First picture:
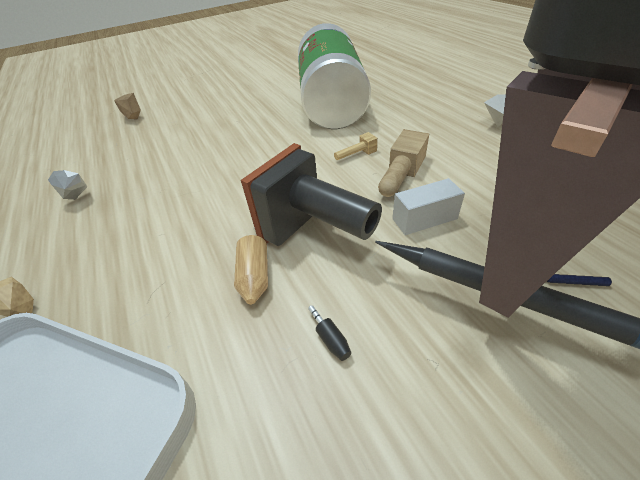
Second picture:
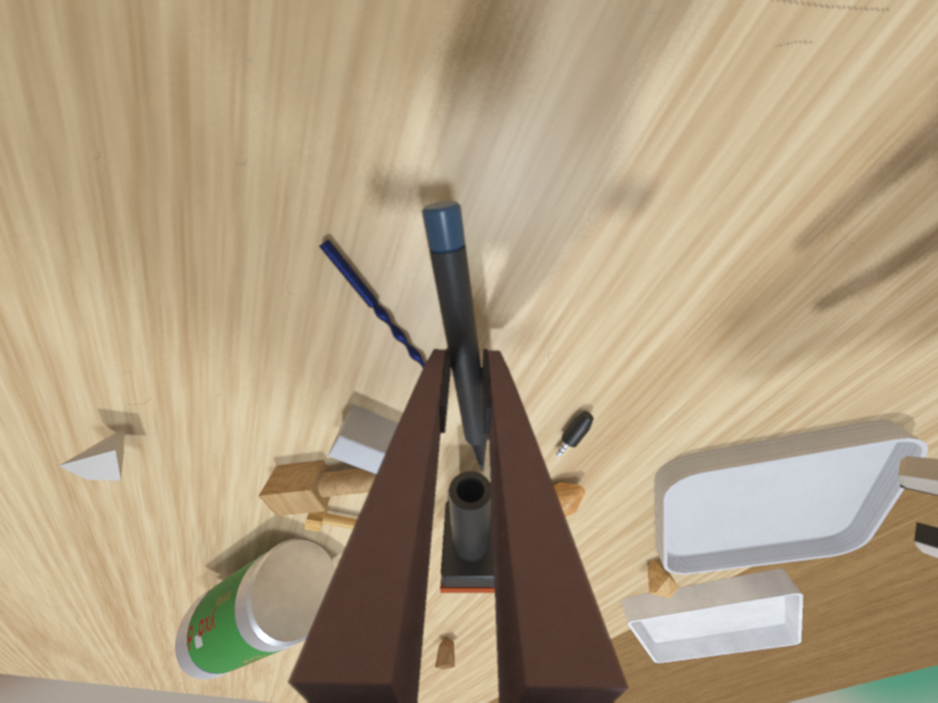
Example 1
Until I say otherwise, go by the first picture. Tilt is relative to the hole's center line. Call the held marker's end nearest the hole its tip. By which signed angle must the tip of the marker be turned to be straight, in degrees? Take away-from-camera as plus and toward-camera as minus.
+3°

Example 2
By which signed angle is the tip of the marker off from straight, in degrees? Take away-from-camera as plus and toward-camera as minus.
-3°

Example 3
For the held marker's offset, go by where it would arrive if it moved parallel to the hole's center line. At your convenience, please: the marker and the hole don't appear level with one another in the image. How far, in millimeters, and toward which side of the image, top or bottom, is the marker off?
Toward the bottom, 9 mm

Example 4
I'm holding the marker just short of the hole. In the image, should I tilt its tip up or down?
Up

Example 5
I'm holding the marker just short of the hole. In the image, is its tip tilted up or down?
Down
